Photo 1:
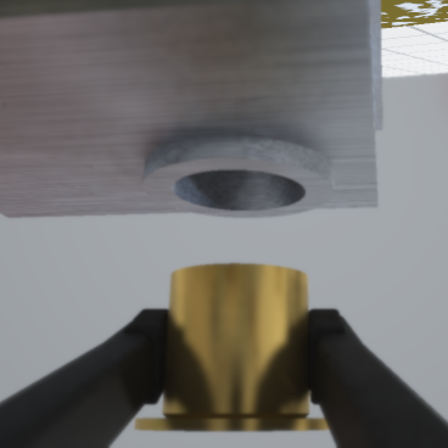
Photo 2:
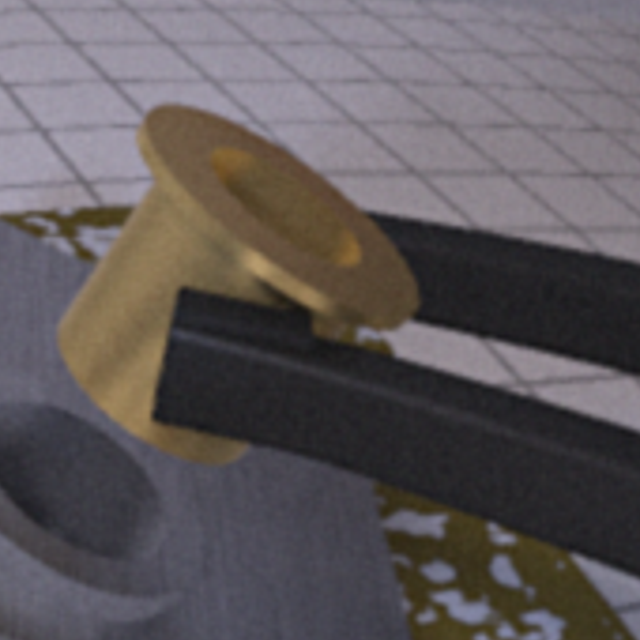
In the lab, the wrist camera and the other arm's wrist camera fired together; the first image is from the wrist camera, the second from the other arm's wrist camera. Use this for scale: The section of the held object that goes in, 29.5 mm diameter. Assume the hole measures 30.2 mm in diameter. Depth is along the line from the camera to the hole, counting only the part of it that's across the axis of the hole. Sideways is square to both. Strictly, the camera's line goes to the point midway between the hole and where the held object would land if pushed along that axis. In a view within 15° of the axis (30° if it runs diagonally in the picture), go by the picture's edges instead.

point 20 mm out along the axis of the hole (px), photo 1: (235, 280)
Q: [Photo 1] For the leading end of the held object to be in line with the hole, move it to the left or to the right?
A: left
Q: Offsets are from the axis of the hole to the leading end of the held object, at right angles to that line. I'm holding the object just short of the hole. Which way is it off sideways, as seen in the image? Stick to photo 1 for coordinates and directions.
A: Right.
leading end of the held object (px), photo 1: (239, 277)
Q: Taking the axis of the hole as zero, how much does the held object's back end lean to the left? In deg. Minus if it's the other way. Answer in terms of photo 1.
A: -1
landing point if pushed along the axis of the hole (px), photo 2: (80, 483)
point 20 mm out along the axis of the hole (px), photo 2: (151, 372)
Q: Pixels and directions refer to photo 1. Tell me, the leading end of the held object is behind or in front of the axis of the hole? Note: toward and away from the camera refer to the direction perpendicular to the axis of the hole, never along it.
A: in front
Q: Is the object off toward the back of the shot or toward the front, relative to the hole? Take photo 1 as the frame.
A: Toward the front
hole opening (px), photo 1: (239, 192)
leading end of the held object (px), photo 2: (155, 381)
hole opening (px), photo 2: (75, 476)
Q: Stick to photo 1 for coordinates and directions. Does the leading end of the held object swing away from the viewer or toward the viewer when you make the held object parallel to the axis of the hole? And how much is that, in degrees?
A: 0°
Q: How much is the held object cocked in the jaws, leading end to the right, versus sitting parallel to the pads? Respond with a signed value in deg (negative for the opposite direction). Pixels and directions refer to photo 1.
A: 0
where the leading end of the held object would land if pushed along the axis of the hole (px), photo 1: (243, 190)
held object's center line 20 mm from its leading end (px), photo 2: (240, 267)
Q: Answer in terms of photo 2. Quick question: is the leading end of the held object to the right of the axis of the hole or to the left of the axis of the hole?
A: right
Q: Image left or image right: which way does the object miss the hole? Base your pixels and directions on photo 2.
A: Image right
